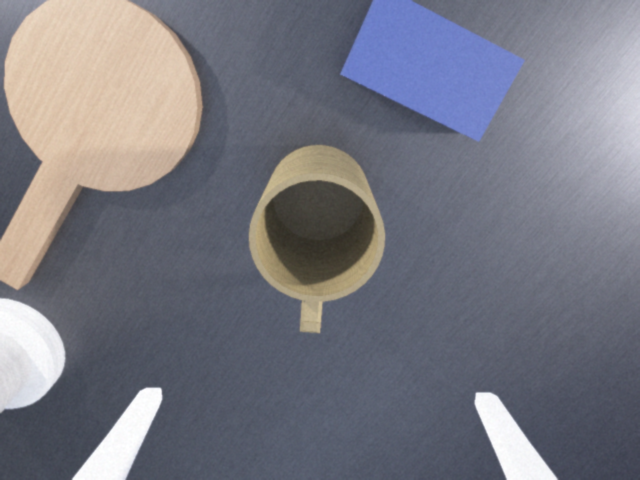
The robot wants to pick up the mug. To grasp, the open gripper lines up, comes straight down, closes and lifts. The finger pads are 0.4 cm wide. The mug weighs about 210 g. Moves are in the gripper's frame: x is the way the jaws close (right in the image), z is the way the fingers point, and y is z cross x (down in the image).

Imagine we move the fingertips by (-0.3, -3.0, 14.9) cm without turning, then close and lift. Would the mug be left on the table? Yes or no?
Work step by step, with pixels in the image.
Open fingertips: (237, 173) and (395, 175)
Their height above the table: 7.8 cm
Way in: clear.
The fingers overlap it by 1.9 cm from their tips.
They meet a corner or a slope.
That's too steep for friction to hold.
Answer: Yes
